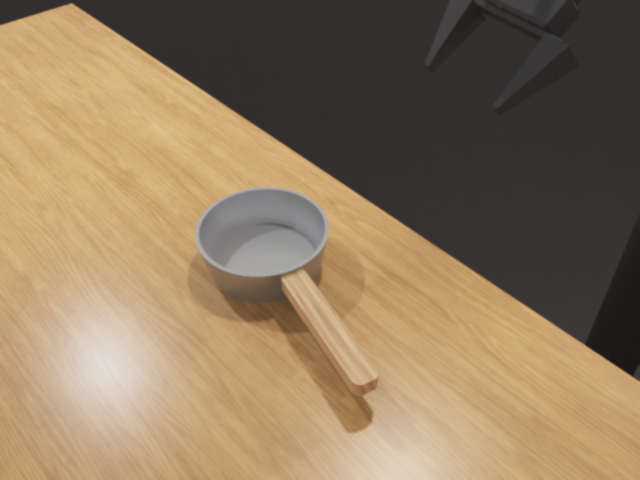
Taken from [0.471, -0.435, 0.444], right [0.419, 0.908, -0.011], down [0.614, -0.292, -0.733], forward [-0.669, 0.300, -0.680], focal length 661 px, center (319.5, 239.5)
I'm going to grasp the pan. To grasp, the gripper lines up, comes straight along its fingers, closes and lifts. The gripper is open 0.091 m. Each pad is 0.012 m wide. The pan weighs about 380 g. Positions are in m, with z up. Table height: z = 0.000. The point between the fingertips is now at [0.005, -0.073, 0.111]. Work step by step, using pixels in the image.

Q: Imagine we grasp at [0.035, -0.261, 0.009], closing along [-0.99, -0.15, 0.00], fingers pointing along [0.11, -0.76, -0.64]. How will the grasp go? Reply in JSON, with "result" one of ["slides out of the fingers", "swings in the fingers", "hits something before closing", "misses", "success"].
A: Open fingertips: [276, 215] and [326, 268]
Their height above the table: 0.009 m
Way in: a finger hits the pan at [273, 212].
Answer: {"result": "hits something before closing"}
